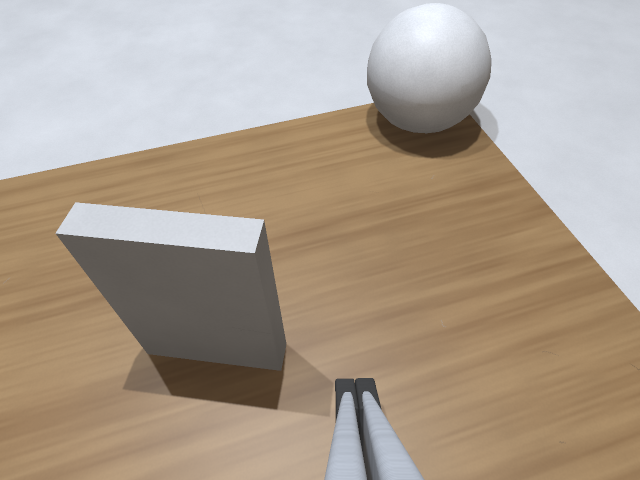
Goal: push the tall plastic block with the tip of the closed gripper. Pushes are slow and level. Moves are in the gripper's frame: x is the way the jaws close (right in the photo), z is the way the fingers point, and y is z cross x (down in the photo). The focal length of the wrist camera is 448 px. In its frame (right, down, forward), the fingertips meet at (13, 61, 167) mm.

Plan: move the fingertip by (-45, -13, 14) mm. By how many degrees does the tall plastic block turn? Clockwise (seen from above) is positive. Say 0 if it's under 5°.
-14

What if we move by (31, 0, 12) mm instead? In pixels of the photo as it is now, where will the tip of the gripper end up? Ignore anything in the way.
(430, 386)

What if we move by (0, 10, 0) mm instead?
(355, 427)
